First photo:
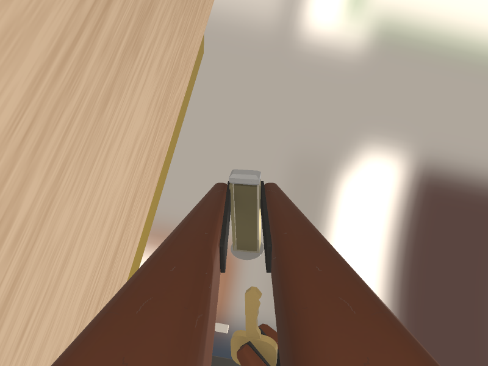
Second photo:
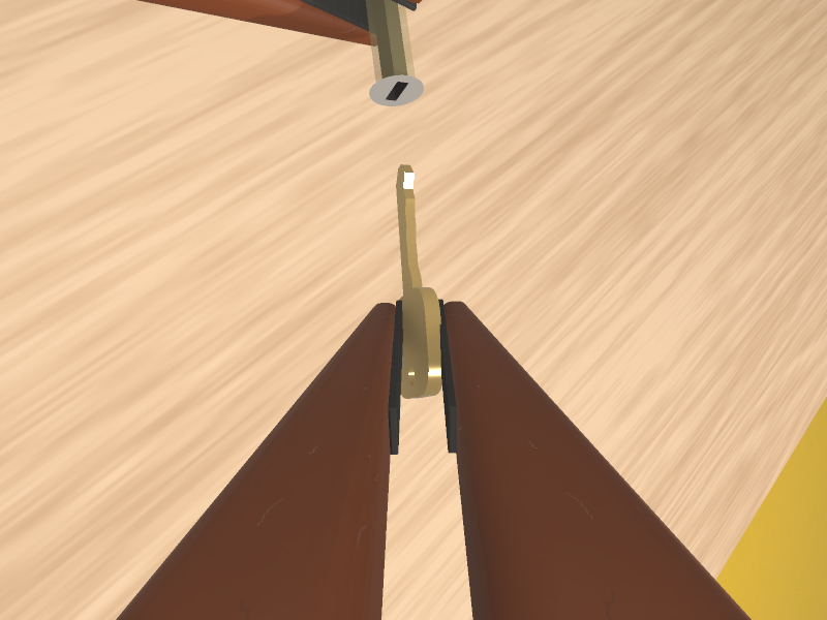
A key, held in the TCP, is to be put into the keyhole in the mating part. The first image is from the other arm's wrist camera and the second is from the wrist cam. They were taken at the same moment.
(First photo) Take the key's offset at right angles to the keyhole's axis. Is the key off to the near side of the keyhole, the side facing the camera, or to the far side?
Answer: near
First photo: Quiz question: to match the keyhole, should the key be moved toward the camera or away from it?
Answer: Away from it
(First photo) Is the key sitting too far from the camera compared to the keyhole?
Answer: No
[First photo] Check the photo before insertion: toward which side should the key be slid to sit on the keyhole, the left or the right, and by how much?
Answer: The left, 2.3 mm
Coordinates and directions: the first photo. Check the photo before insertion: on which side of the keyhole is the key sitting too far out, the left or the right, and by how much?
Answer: The right, 2.3 mm
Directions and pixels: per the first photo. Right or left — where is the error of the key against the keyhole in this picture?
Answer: Right
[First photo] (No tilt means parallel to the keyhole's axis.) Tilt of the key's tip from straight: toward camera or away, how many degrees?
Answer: Away, 4°
